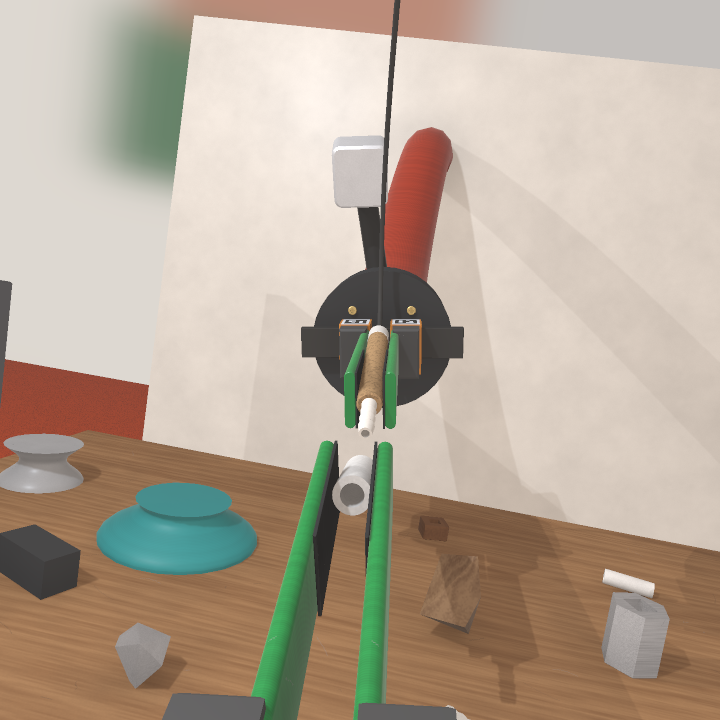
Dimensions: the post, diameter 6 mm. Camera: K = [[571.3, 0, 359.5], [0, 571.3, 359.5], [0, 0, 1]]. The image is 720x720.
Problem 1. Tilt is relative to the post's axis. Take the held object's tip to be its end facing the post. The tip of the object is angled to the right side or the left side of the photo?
It is angled to the right side.

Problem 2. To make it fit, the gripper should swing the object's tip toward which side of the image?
Left

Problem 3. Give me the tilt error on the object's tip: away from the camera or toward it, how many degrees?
Away from the camera, 22°

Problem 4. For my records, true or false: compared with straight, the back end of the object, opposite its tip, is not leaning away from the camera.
True

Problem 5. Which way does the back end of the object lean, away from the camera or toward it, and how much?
Toward the camera, 22 degrees.

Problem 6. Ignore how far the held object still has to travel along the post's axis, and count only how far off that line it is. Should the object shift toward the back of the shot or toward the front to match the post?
Toward the front
